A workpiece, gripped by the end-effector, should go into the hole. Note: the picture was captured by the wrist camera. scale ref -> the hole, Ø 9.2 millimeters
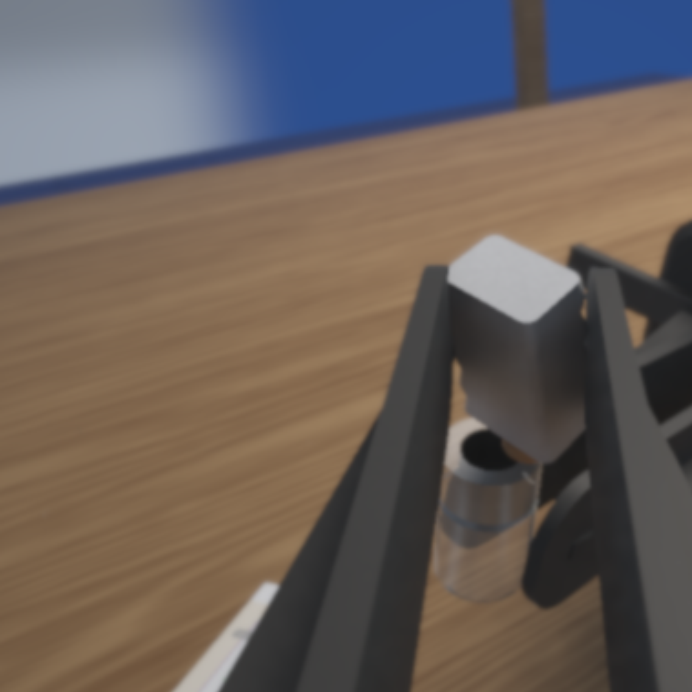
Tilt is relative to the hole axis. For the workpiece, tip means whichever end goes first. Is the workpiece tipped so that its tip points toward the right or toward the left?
Its tip points toward the right.
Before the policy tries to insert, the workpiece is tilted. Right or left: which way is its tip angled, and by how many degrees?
Right, 9 degrees
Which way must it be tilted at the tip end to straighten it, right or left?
left
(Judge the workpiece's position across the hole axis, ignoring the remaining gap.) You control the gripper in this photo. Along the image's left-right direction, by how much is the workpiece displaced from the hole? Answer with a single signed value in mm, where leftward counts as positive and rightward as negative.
-5.6 mm
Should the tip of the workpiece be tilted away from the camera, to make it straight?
No
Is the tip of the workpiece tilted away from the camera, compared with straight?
Yes
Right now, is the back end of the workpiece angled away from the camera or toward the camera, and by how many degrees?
Toward the camera, 12 degrees
